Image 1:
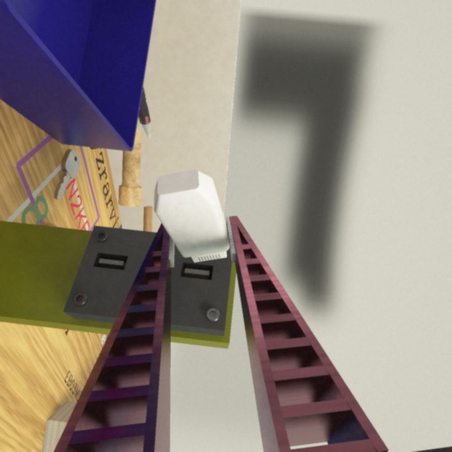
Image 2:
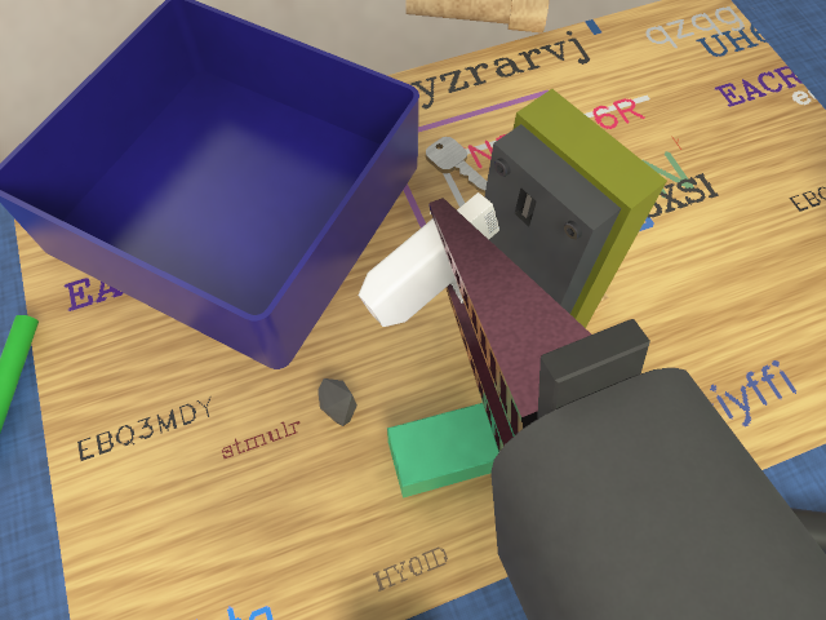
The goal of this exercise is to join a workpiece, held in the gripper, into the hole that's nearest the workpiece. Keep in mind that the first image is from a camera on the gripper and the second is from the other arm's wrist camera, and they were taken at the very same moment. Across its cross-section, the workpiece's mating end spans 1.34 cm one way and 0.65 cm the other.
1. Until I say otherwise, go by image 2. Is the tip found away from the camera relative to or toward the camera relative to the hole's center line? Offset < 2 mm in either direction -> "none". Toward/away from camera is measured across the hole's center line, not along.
Toward
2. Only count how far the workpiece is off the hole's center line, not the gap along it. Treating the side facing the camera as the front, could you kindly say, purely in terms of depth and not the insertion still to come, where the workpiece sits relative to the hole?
In front of it
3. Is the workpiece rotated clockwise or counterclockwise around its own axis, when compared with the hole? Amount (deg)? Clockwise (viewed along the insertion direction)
Counterclockwise, 12°
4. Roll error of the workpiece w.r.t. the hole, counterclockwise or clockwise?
Counterclockwise
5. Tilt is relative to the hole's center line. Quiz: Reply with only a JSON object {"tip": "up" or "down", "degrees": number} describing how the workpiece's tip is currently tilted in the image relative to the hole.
{"tip": "up", "degrees": 4}
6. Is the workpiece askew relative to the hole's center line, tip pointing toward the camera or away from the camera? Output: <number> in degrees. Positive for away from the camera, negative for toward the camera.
-10
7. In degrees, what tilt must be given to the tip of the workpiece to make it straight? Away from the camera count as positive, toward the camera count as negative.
+10°
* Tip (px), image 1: [209, 252]
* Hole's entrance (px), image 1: [196, 271]
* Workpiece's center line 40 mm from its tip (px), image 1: [183, 194]
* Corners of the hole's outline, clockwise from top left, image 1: [182, 262], [213, 265], [211, 280], [180, 276]
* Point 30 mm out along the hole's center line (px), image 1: [193, 239]
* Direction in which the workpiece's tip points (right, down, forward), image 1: [0.15, 0.51, 0.85]
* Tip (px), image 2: [489, 211]
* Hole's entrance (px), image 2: [525, 207]
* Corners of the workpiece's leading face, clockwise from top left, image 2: [478, 191], [492, 203], [500, 230], [486, 218]
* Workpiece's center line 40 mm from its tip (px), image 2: [387, 297]
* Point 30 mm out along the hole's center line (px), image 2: [452, 261]
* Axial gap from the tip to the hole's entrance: 12.3 mm
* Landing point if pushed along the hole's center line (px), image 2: [519, 189]
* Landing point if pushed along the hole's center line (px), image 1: [210, 264]
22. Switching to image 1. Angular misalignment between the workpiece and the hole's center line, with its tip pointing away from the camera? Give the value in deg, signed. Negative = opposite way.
-3
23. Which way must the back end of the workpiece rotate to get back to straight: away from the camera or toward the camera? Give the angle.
Toward the camera, 3°
